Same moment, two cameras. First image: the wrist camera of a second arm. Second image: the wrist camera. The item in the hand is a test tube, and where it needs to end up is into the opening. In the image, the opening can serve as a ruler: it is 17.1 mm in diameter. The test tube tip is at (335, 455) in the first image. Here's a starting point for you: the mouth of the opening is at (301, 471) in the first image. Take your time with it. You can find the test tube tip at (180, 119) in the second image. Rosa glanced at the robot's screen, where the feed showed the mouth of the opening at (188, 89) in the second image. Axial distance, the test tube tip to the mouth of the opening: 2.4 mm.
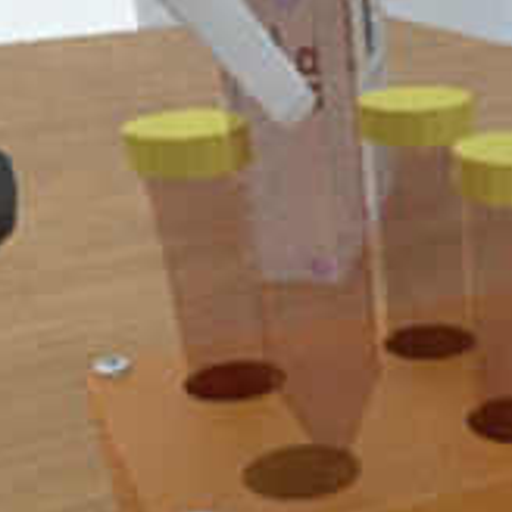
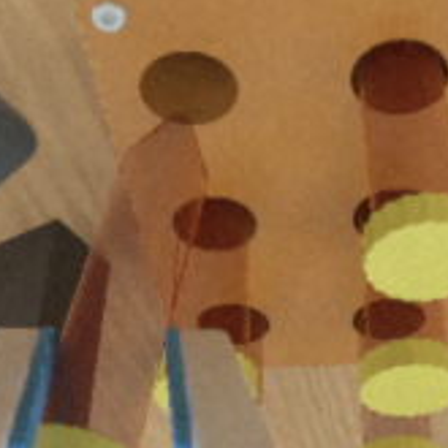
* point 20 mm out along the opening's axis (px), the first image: (280, 337)
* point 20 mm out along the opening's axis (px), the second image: (181, 174)
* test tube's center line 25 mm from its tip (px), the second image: (147, 227)
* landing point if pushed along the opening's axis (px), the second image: (181, 110)
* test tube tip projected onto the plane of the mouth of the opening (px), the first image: (337, 469)

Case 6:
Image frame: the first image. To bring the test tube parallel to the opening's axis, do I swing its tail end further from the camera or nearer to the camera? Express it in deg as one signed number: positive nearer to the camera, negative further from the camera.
-8

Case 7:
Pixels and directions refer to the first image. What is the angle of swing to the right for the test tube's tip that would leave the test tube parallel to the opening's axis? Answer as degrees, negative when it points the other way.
0

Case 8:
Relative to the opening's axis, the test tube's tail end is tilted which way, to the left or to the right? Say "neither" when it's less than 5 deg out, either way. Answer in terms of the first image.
neither
